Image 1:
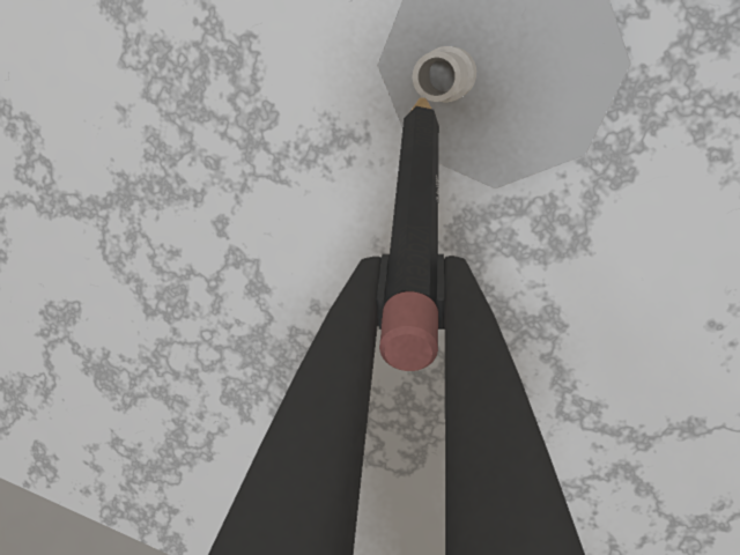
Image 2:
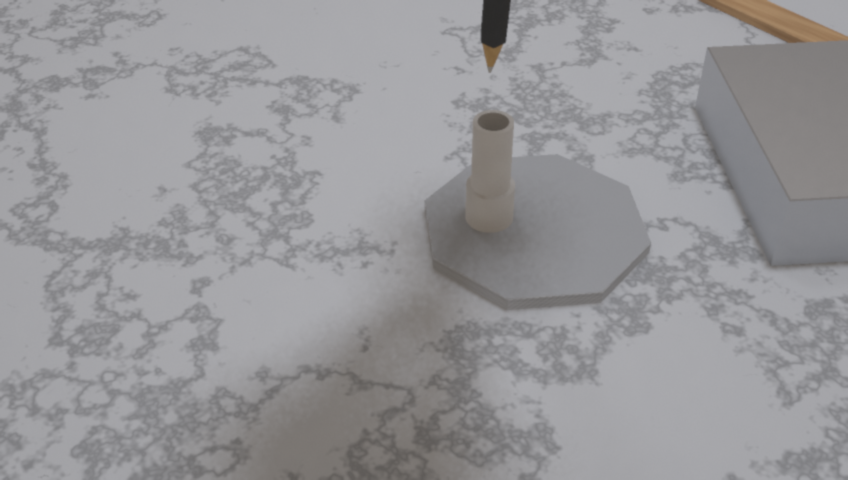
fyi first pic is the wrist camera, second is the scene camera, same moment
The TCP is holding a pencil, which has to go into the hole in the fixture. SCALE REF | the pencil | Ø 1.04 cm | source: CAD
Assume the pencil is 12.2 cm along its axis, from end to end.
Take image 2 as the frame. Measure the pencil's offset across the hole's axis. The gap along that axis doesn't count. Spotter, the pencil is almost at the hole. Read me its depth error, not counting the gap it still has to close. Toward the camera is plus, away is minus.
+4.8 mm
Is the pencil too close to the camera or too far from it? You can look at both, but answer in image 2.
Too close
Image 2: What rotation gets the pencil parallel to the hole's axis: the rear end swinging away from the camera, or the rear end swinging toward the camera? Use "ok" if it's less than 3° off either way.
Away
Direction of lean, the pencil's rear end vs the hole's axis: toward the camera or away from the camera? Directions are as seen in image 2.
Toward
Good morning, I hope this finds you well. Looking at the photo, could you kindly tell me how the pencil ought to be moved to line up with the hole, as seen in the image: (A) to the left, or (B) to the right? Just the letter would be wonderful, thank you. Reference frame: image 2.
B
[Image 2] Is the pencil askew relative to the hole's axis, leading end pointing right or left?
Left
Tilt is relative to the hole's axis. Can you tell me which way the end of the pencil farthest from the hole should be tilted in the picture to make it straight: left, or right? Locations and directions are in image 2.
Left
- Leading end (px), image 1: (422, 96)
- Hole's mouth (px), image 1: (436, 76)
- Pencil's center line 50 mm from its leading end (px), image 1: (418, 169)
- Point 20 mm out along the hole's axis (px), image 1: (428, 78)
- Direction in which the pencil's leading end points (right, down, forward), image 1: [0.08, -0.57, 0.82]
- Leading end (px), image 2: (489, 72)
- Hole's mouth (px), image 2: (493, 121)
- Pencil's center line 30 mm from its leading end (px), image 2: (495, 18)
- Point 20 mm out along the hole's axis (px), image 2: (495, 78)
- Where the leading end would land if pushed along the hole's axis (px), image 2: (487, 128)
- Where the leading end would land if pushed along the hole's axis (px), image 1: (433, 92)
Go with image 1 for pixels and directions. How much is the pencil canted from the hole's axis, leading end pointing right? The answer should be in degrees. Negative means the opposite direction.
-6
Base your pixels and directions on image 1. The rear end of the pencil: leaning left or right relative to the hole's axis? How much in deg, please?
Right, 6°
